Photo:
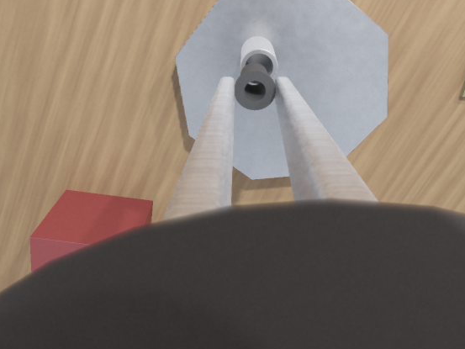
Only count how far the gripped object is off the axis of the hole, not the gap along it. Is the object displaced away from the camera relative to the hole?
Yes
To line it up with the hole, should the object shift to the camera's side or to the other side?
the camera's side
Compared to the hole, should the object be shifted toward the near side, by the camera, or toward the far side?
Toward the near side, 3 mm.
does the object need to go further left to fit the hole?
no
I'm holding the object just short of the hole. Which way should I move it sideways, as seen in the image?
Right.
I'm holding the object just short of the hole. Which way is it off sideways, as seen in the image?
Left.
